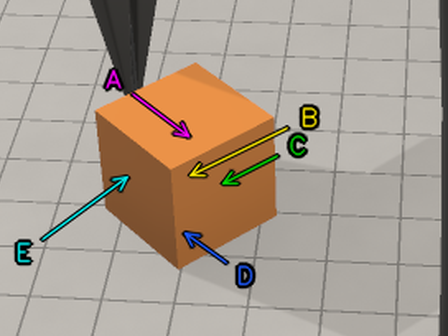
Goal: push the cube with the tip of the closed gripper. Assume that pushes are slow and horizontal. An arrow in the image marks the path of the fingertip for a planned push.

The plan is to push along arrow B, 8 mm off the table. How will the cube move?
It slides, and turns counterclockwise by about 15° (seen from above).
